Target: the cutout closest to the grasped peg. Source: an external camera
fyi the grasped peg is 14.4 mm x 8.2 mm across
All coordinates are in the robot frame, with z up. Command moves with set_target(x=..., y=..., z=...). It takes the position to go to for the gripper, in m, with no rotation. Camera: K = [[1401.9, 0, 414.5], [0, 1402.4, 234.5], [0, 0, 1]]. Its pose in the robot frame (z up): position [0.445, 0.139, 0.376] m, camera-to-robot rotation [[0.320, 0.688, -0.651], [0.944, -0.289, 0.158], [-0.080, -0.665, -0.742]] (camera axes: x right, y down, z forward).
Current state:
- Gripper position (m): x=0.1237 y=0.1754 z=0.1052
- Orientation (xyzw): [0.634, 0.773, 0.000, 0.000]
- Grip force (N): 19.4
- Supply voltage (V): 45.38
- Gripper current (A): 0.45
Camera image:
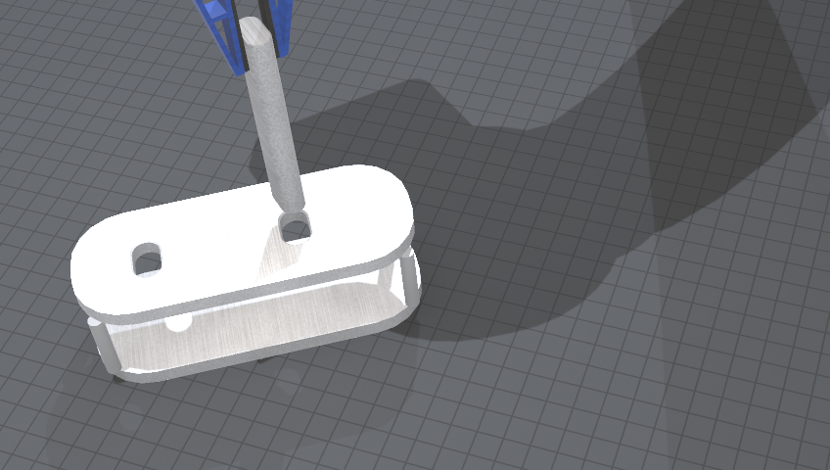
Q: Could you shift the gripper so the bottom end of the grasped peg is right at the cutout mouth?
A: set_target(x=0.1282, y=0.1749, z=0.0966)
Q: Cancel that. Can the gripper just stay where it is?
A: set_target(x=0.1237, y=0.1754, z=0.1052)
